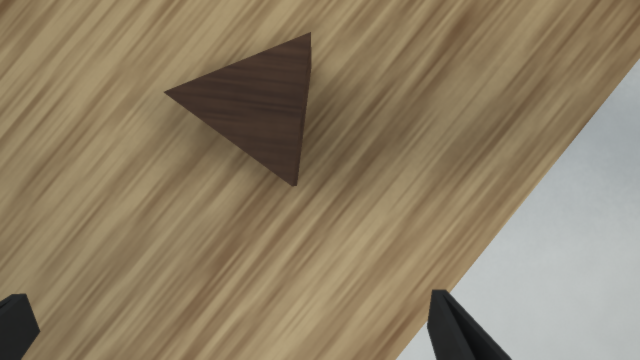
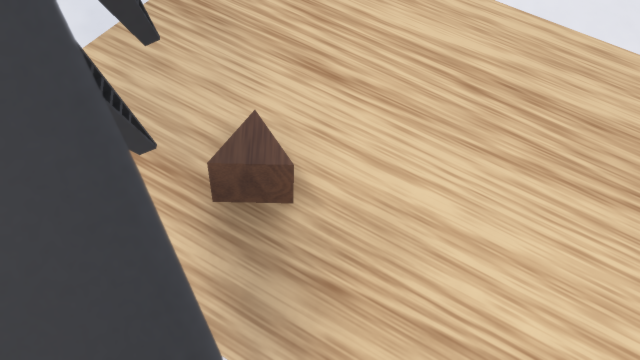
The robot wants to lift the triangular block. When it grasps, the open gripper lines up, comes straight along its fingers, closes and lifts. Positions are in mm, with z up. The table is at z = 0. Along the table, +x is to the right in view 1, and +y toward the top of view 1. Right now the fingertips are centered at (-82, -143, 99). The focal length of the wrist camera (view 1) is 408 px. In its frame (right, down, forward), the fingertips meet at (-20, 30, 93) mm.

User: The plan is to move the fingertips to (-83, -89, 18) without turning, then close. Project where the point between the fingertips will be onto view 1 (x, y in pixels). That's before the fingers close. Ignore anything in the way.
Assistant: (267, 126)

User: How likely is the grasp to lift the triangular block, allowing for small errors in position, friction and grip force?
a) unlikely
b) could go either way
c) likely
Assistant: b

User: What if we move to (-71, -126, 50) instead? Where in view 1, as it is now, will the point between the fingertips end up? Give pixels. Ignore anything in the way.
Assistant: (292, 218)

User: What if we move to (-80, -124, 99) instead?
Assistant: (239, 230)

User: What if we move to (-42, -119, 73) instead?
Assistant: (386, 202)

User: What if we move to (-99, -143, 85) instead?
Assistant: (176, 294)

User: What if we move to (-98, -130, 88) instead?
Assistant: (177, 249)

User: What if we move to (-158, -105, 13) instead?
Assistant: (96, 163)

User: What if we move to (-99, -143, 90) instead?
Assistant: (170, 299)
